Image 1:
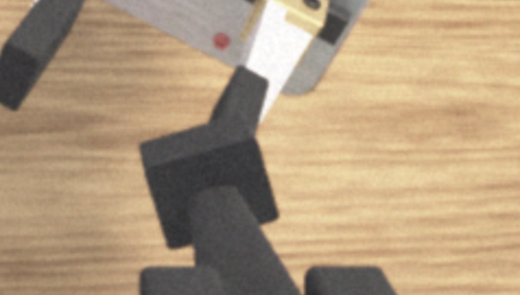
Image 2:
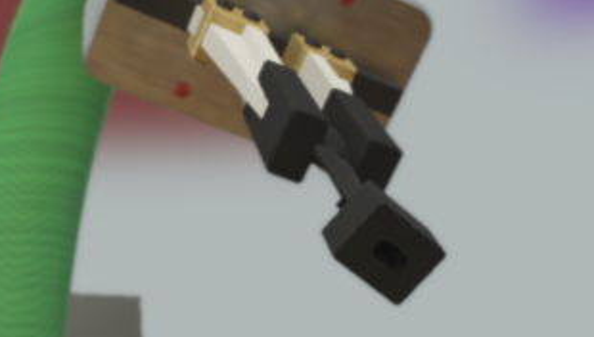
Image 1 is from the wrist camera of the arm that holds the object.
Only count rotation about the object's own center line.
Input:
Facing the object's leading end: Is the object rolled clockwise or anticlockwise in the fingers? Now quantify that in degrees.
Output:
clockwise, 17°

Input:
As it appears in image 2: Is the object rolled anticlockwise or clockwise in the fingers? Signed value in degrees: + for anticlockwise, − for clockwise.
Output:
-17

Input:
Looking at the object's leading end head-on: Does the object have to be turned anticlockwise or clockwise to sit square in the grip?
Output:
anticlockwise
